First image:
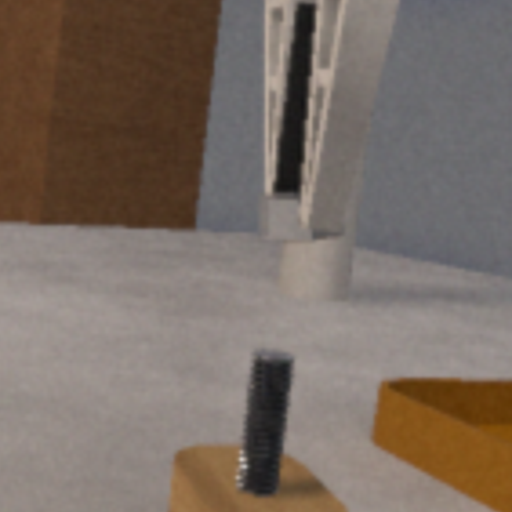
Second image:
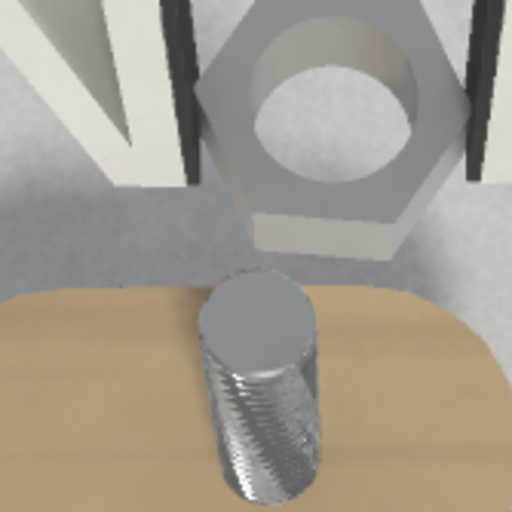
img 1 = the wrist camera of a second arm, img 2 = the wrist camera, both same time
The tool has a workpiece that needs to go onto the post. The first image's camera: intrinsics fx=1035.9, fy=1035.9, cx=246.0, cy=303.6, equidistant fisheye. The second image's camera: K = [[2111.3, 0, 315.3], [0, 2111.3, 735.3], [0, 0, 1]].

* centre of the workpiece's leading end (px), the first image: (301, 235)
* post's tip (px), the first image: (273, 353)
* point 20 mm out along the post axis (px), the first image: (287, 241)
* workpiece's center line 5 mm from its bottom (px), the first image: (301, 206)
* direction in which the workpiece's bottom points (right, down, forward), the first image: [0.03, 0.98, 0.20]
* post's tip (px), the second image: (257, 321)
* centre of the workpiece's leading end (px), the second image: (331, 144)
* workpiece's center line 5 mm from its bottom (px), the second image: (333, 111)
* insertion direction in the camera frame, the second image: [0.01, 0.23, 0.97]
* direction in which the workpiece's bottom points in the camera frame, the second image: [-0.01, 0.07, 1.00]
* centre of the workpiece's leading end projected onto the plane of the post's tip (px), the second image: (333, 310)
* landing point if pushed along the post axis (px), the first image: (286, 360)
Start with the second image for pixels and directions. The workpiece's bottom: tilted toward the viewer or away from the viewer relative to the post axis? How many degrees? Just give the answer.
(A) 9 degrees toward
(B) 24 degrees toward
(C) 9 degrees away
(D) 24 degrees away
C
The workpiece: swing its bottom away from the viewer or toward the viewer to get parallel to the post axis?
toward
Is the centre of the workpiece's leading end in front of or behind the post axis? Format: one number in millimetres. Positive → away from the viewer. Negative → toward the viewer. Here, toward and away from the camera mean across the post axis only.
0.5
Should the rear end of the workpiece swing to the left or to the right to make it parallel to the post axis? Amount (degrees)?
1 degree left
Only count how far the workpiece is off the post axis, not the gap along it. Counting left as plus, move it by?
5.0 mm
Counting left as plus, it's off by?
-5.0 mm
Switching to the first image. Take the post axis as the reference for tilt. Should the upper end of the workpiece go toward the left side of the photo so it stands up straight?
No
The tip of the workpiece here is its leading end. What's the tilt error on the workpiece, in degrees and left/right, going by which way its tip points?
8° right
